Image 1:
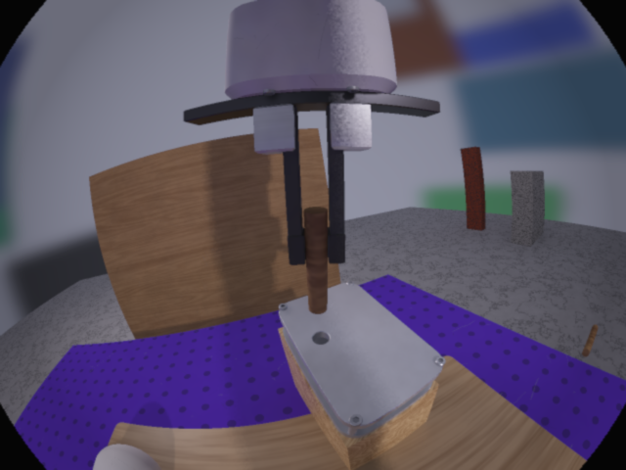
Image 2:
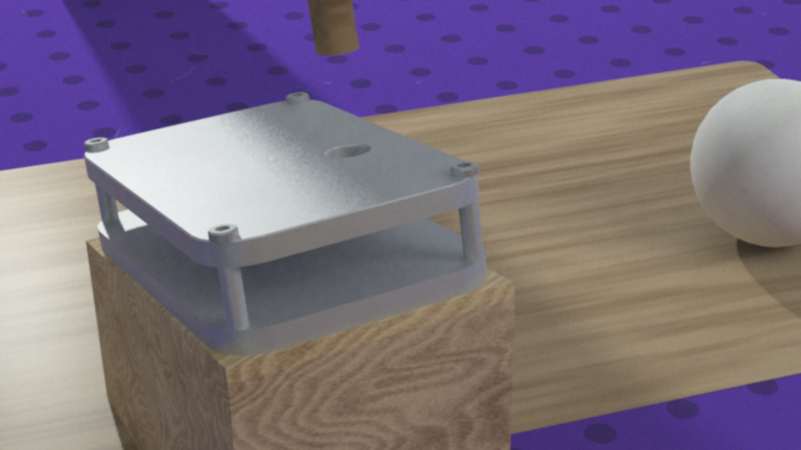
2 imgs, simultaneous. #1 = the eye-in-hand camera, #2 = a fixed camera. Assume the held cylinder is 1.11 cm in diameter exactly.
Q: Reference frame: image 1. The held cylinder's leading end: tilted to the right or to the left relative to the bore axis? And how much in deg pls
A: 2° left

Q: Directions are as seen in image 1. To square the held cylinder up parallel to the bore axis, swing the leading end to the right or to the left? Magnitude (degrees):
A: 2° right

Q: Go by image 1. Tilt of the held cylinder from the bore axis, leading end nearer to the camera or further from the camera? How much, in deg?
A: 1° further

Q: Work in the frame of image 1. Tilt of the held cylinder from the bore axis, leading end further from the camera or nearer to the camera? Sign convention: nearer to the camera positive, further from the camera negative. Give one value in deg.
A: -1
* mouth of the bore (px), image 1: (321, 337)
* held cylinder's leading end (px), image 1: (317, 307)
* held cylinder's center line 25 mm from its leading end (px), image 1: (317, 273)
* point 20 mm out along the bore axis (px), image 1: (319, 316)
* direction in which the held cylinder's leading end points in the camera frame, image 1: [0.03, 0.91, 0.41]
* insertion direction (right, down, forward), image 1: [0.06, 0.92, 0.39]
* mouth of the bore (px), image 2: (347, 150)
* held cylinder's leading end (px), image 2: (337, 50)
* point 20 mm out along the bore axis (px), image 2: (338, 76)
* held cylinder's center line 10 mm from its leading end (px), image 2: (331, 12)
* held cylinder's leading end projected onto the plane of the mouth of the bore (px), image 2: (350, 151)
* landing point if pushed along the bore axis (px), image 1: (319, 336)
